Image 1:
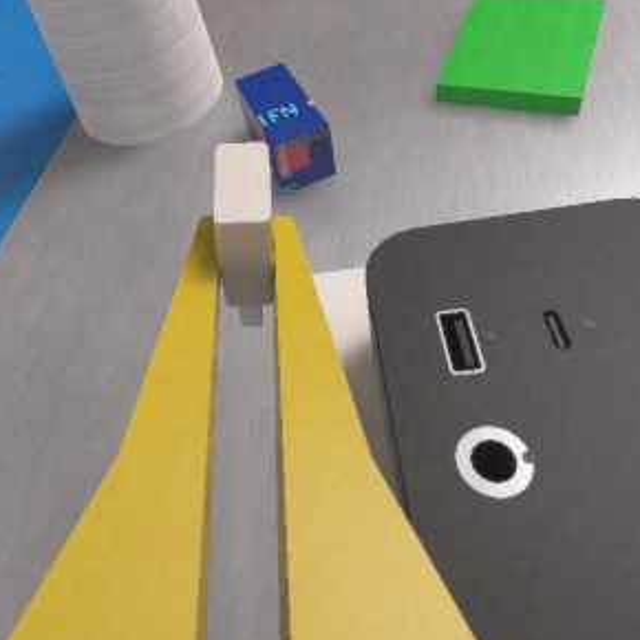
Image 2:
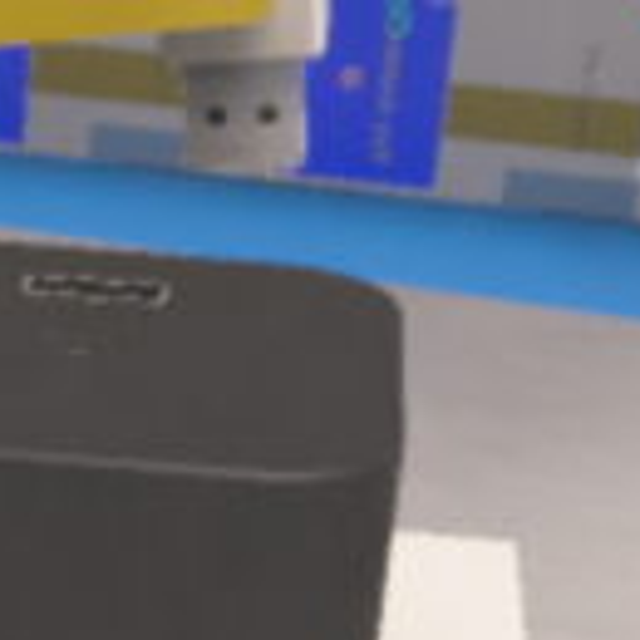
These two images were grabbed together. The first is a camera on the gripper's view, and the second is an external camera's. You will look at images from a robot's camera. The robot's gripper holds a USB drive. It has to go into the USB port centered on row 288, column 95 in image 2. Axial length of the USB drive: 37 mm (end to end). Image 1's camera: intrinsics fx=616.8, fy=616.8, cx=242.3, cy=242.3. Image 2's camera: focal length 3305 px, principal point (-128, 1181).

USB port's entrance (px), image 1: (459, 340)
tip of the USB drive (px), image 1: (251, 300)
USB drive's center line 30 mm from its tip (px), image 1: (244, 208)
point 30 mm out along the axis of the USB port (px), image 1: (469, 233)
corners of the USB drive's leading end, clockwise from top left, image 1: (240, 275), (261, 274), (263, 327), (240, 327)
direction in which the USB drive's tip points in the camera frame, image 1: [0.05, 0.57, 0.82]
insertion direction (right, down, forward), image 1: [0.21, 0.64, 0.74]
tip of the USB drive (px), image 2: (245, 160)
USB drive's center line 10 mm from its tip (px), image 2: (243, 65)
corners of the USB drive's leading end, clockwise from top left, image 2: (188, 154), (304, 150), (302, 167), (185, 171)
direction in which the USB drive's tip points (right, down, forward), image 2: [0.09, 0.78, 0.63]
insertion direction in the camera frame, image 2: [-0.04, 0.86, 0.51]
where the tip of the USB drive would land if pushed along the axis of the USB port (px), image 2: (241, 199)
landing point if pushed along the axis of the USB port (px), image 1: (255, 311)
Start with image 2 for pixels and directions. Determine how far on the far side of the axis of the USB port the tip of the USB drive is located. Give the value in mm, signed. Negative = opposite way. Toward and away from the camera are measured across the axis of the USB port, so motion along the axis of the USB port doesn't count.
+37.5
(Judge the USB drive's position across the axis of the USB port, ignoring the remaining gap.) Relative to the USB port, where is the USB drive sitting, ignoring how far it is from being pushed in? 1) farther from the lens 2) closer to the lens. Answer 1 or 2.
1
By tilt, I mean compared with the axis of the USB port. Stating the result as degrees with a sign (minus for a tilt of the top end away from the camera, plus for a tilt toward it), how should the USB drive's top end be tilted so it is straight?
-9°
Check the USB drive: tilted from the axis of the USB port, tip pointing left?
no
